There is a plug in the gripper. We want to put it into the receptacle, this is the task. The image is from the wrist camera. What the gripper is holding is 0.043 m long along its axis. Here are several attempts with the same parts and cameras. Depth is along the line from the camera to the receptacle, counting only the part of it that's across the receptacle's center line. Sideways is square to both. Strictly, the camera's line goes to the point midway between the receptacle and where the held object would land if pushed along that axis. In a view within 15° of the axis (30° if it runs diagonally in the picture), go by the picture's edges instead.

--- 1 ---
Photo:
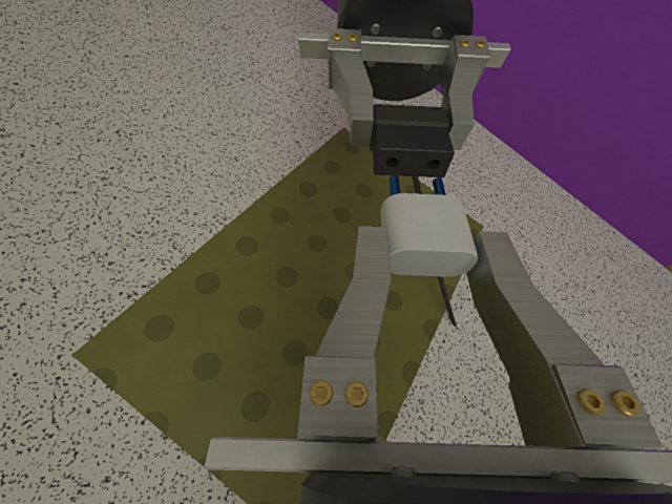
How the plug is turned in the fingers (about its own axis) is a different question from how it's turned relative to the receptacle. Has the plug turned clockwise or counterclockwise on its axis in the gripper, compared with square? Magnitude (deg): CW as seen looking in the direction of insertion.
0°

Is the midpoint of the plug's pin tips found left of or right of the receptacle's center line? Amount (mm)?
0.0 mm

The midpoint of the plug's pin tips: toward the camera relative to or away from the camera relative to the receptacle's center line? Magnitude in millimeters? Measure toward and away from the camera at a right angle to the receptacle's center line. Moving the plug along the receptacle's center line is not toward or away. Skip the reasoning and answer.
0.0 mm

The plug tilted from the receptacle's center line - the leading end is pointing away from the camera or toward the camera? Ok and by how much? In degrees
0°

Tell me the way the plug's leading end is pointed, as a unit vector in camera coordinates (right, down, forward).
[0.02, -0.82, 0.58]

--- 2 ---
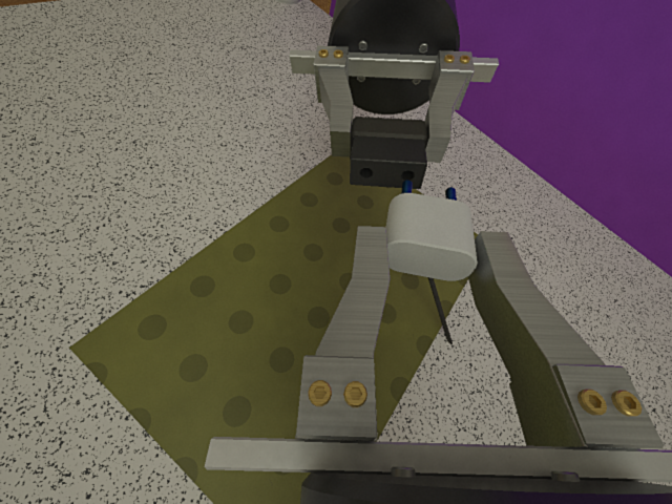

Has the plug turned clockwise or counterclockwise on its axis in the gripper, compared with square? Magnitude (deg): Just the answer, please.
Clockwise, 1°

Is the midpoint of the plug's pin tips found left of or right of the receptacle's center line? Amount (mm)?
Right, 18.1 mm

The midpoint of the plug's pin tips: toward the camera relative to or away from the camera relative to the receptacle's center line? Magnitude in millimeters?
Away, 4.2 mm

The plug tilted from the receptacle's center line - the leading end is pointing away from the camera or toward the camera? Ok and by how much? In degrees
Away, 5°

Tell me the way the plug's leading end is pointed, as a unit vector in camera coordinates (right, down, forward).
[0.20, -0.74, 0.65]

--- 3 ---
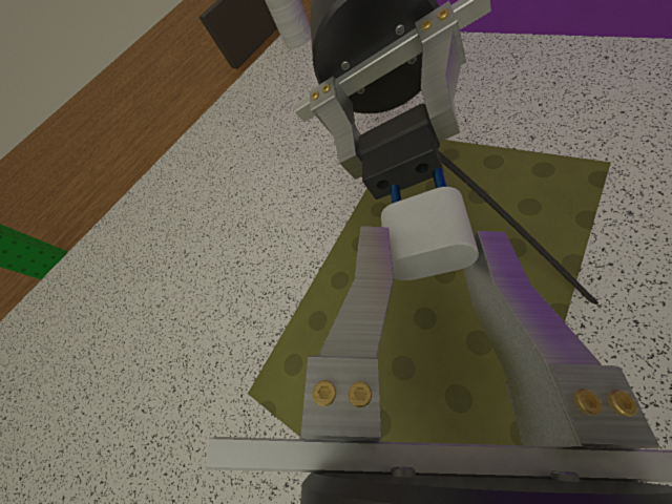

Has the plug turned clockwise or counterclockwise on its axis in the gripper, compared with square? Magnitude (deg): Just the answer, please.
Counterclockwise, 31°

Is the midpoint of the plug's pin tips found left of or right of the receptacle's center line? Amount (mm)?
Right, 5.5 mm

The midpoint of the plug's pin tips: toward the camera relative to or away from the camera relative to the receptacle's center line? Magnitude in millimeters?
Toward, 1.8 mm

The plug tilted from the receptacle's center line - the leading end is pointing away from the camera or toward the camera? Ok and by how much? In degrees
0°

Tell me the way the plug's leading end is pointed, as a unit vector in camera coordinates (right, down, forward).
[0.02, -0.82, 0.58]

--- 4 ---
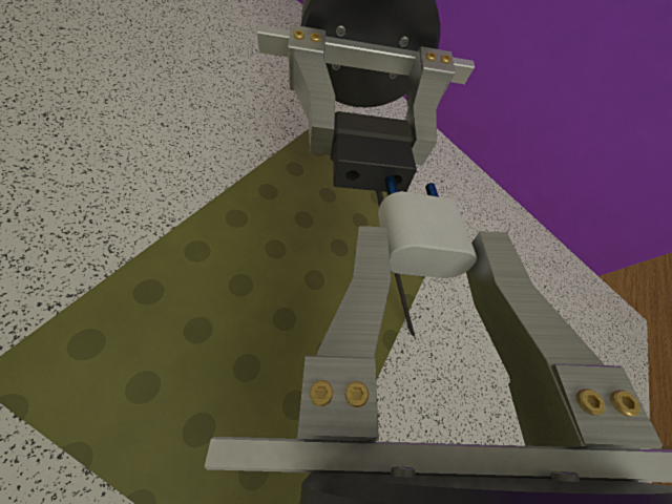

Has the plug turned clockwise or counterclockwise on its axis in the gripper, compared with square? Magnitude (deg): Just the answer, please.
Clockwise, 11°

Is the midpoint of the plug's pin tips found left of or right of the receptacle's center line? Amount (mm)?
Right, 14.9 mm

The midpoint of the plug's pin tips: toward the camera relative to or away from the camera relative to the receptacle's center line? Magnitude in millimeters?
Away, 6.3 mm

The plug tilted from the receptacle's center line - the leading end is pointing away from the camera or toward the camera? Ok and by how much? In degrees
Away, 3°

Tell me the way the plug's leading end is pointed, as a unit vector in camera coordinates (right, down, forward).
[-0.03, -0.79, 0.61]

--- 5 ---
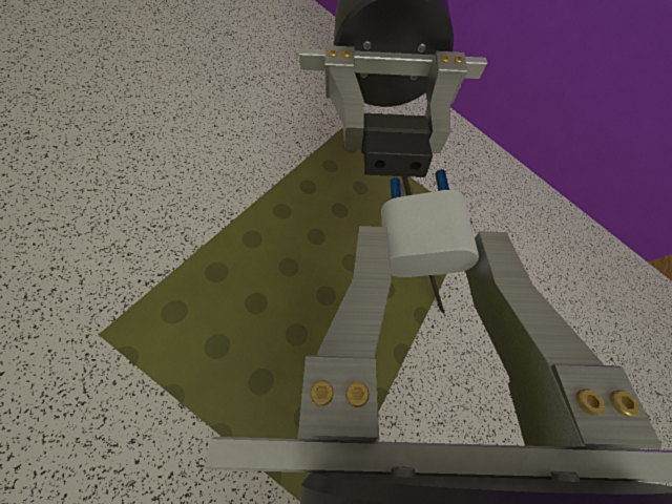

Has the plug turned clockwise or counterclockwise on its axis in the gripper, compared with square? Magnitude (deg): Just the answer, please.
Counterclockwise, 18°

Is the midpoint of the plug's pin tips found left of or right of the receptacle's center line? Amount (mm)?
Right, 8.2 mm

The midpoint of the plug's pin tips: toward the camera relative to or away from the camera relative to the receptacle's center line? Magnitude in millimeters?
Toward, 15.3 mm

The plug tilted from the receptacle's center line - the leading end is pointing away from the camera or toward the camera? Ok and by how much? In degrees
Toward, 2°

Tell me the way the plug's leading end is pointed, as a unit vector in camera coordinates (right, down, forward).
[0.03, -0.85, 0.53]

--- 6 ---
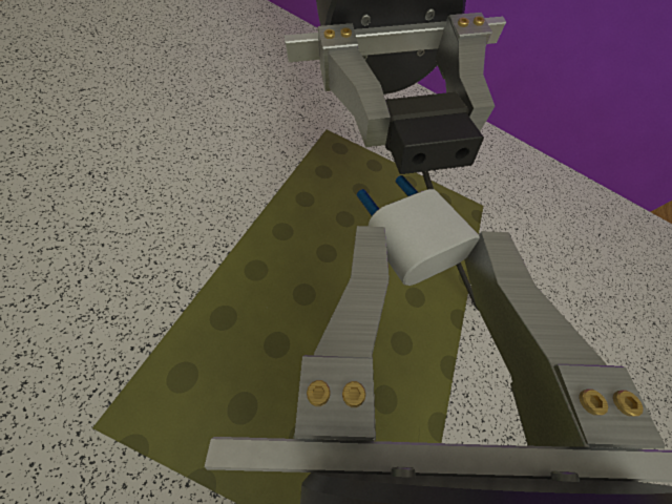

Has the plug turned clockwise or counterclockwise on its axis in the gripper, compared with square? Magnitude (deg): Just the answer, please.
Counterclockwise, 3°

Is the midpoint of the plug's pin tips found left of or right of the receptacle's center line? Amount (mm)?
Left, 27.3 mm

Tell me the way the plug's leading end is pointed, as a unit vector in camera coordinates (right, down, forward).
[-0.44, -0.73, 0.52]

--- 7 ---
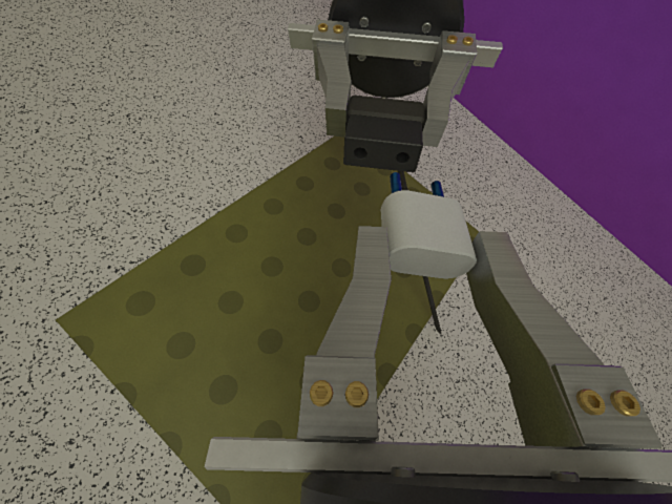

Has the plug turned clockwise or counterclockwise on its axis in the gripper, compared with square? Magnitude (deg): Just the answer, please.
Clockwise, 10°

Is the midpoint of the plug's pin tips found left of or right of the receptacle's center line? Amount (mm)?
Right, 15.1 mm

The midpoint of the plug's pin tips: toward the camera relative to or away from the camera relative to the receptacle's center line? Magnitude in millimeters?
Away, 5.4 mm

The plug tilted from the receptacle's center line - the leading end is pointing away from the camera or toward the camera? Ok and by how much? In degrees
Toward, 1°

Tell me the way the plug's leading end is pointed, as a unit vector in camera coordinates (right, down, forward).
[0.02, -0.82, 0.58]

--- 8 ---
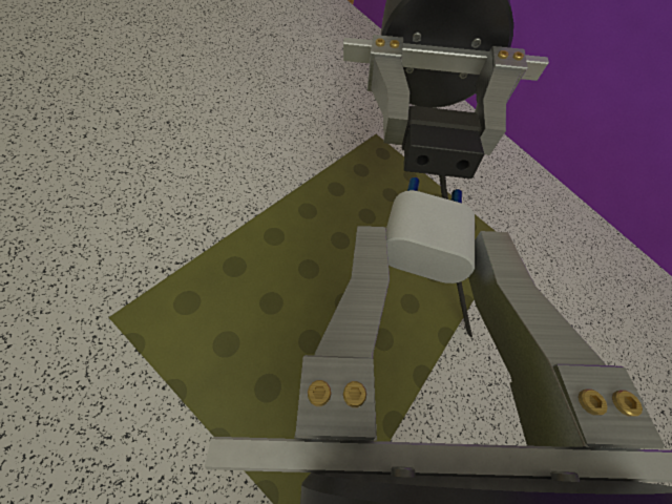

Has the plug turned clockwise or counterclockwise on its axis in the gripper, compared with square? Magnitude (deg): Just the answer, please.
Clockwise, 4°

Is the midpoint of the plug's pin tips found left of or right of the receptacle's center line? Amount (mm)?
Left, 3.8 mm

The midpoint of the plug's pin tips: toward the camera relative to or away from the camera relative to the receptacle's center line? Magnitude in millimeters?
Toward, 1.6 mm

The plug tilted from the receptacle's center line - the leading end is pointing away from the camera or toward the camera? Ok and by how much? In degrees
Away, 5°

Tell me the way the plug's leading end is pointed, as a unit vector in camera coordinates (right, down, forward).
[0.28, -0.74, 0.62]
